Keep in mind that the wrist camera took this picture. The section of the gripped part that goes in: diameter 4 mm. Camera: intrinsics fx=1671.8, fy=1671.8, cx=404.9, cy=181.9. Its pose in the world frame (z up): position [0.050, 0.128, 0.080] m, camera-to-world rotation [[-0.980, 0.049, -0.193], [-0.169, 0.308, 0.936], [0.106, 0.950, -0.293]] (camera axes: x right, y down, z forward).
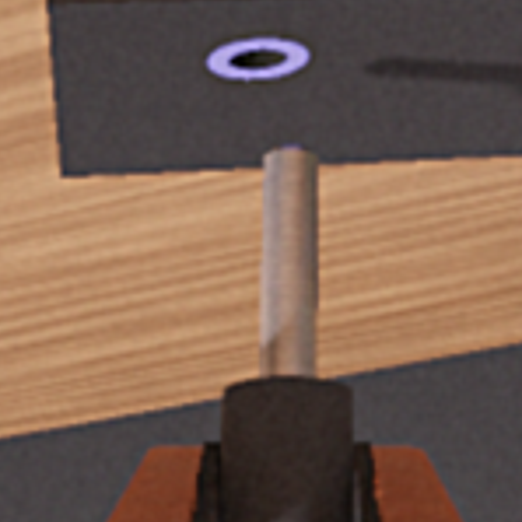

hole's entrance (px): (258, 59)
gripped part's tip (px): (291, 152)
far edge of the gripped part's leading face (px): (292, 160)
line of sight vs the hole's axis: 68.3°
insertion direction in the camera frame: [-0.11, -0.95, 0.29]
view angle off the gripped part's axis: 66.7°
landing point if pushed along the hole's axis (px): (283, 58)
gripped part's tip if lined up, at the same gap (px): (266, 153)
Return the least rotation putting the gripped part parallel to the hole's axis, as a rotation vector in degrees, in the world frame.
[-4, -6, 0]
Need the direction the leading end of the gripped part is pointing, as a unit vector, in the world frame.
[-0.11, 0.07, -0.99]
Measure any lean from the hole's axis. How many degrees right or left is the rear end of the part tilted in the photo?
5.5° left.
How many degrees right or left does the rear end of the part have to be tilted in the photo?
5.5° right.
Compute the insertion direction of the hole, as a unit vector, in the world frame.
[0.00, 0.00, -1.00]
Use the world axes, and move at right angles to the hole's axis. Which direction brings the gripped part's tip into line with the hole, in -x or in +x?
+x
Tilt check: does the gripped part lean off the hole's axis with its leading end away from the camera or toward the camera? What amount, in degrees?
away, 4.9°
